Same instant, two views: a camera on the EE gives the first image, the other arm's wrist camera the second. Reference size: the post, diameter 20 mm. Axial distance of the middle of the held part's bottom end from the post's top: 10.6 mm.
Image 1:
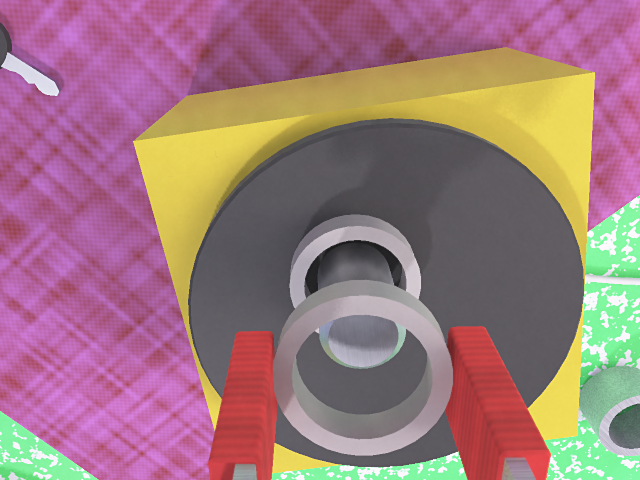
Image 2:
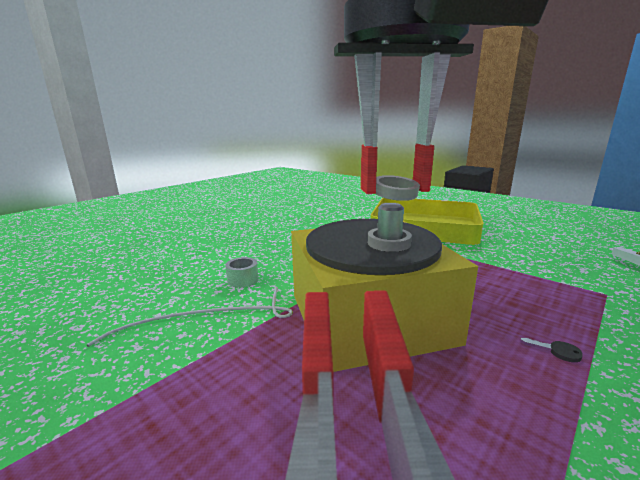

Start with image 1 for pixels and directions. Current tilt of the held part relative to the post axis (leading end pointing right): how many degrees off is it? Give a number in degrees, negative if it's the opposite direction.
+3
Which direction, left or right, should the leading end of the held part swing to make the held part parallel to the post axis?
Left
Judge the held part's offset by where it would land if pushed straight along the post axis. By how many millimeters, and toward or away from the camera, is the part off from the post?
2.2 mm toward the camera.
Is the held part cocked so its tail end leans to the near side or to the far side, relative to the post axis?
Near side
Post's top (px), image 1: [363, 337]
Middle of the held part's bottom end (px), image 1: [361, 357]
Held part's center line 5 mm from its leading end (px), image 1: [361, 370]
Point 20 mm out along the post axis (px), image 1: [372, 395]
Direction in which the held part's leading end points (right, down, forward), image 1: [0.05, -0.29, 0.96]
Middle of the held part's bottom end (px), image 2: [394, 192]
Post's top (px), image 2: [391, 205]
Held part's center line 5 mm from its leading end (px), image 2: [395, 186]
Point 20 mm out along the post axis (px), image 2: [392, 180]
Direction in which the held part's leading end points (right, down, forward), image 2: [-0.07, 0.89, 0.45]
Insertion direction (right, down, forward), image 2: [0.01, 0.94, 0.35]
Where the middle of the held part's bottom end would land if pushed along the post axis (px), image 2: [393, 205]
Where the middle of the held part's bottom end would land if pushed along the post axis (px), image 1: [357, 330]
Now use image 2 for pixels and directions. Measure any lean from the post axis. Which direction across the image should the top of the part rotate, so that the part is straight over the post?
Left
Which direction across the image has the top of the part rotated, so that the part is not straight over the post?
Right
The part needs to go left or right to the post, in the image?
Left
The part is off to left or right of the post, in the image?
Right
